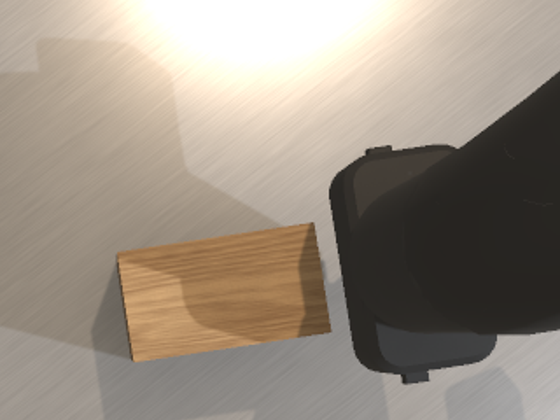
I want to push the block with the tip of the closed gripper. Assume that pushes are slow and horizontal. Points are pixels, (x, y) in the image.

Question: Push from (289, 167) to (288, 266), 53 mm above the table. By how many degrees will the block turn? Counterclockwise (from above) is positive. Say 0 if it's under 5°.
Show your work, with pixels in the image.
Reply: In the image, it goes mostly down.
The center of mass is at (216, 295). Projected to the push's height, it's at (222, 292).
The push's line passes right of the center of mass.
Pushing down, right of the center of mass, turns it clockwise.
Answer: -24
